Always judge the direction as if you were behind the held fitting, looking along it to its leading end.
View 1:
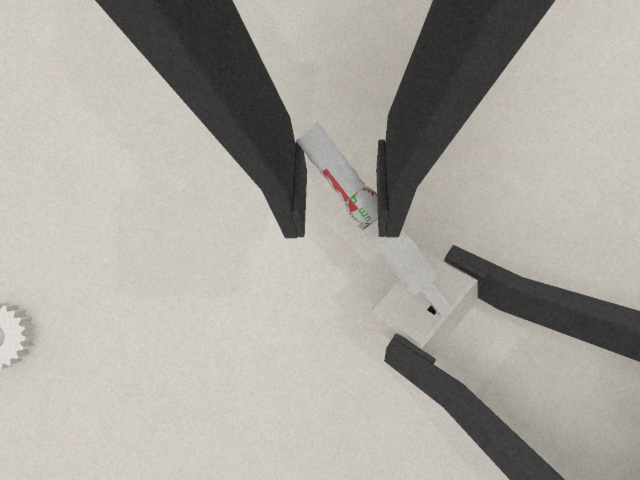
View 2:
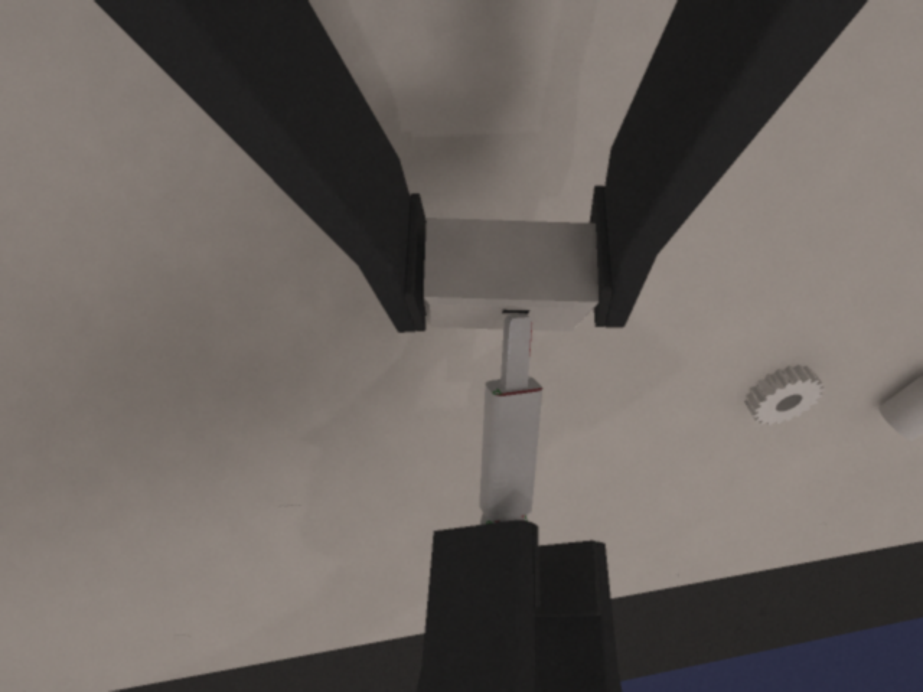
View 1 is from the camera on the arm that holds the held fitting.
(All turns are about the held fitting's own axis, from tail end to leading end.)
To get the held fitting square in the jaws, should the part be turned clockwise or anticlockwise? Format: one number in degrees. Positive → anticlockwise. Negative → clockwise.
-18
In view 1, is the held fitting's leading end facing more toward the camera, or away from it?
away
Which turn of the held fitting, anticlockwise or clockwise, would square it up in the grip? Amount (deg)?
clockwise, 18°
